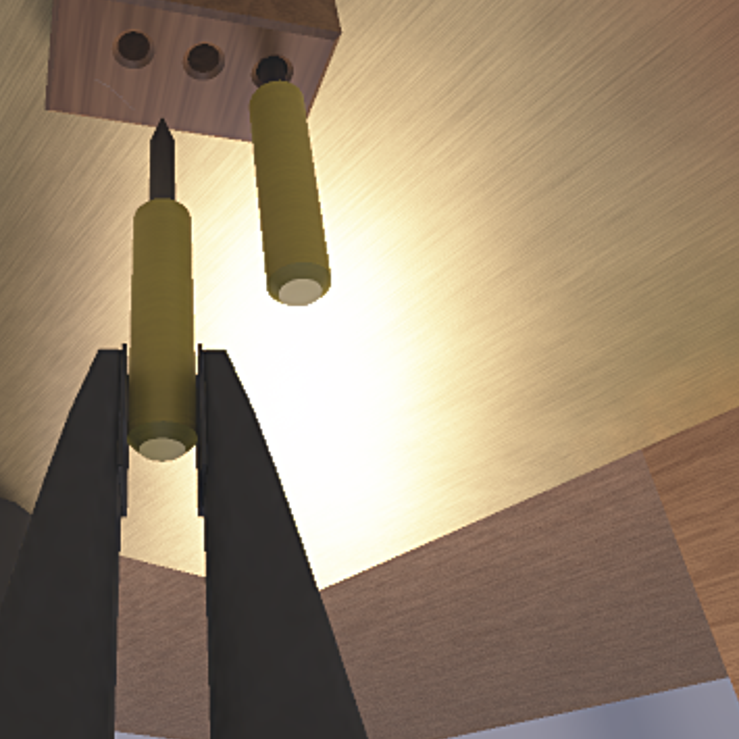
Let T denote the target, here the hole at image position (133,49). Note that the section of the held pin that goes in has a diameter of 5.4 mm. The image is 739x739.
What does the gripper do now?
Move the held pin 6.5 mm to the left and 12.1 mm nearer to the camera. Then slide it straight in.
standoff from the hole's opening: 7.1 mm
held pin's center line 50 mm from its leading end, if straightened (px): [162, 289]
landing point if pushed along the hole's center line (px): [162, 99]
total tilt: 0°
